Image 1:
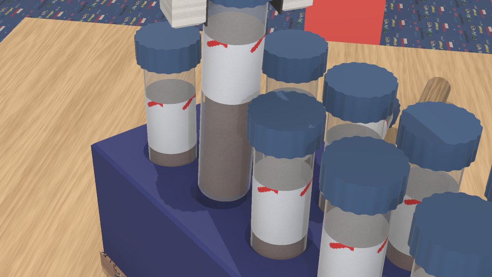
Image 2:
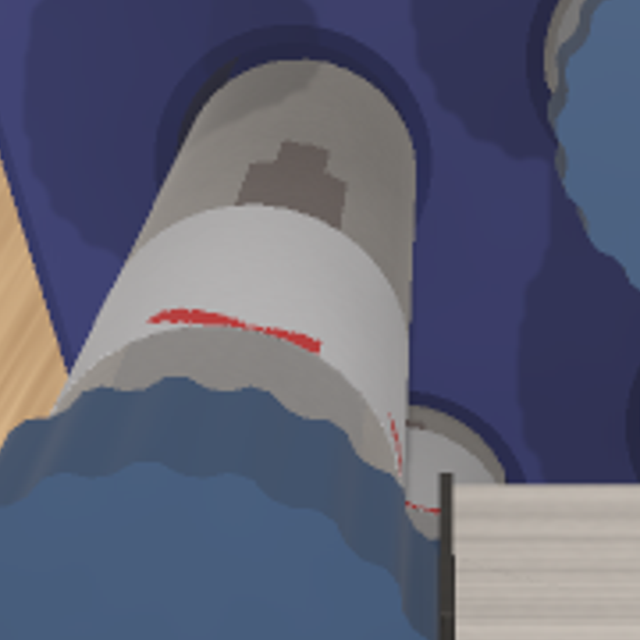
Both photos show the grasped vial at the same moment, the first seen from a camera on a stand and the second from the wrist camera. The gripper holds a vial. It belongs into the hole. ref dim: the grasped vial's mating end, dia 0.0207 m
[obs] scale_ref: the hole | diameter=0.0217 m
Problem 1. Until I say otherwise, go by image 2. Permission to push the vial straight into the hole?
No. Tilt the vial's back end 7° toward the top of the picture, pivoting on its tip. Shift the vial 1 mm to the left. Then slide it straight in.
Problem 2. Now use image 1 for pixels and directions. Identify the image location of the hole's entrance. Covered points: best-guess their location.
(221, 189)
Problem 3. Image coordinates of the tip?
(223, 184)
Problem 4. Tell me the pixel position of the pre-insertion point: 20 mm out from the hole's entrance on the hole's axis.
(221, 147)
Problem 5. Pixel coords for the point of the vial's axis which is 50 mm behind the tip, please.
(230, 82)
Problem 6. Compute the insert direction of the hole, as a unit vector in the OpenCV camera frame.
[-0.02, 0.83, 0.56]
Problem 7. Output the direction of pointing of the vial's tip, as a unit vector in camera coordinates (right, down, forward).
[-0.07, 0.76, 0.65]
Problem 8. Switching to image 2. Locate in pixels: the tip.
(300, 170)
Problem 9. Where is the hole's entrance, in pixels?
(293, 163)
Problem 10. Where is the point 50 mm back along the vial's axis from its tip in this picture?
(251, 363)
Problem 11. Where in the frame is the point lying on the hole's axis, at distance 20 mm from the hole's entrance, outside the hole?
(276, 195)
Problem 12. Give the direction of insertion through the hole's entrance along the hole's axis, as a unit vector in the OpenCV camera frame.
[0.00, -0.14, 0.99]
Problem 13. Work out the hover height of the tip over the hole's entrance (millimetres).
2 mm
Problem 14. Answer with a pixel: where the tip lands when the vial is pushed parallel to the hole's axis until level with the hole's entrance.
(302, 167)
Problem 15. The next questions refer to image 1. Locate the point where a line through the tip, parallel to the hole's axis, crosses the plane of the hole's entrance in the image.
(223, 189)
